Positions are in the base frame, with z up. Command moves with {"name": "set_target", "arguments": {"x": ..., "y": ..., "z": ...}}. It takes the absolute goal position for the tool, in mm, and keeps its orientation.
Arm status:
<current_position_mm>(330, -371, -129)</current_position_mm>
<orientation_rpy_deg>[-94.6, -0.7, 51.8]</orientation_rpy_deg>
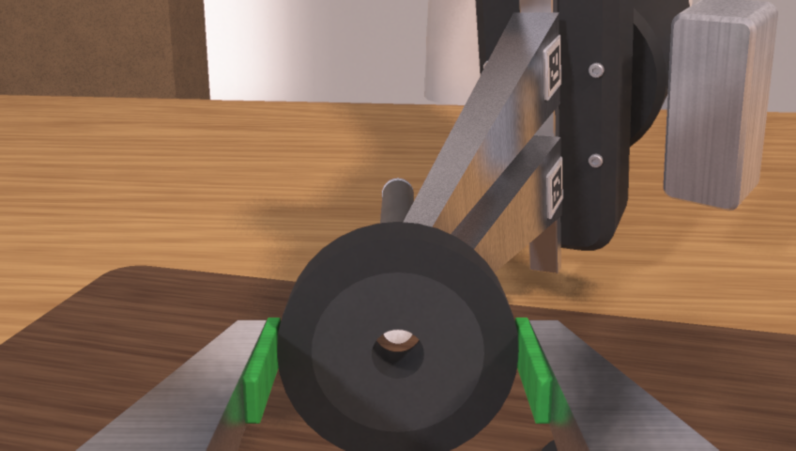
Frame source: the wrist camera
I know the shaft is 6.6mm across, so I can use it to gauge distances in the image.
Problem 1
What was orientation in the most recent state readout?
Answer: [-94.6, -0.7, 51.8]
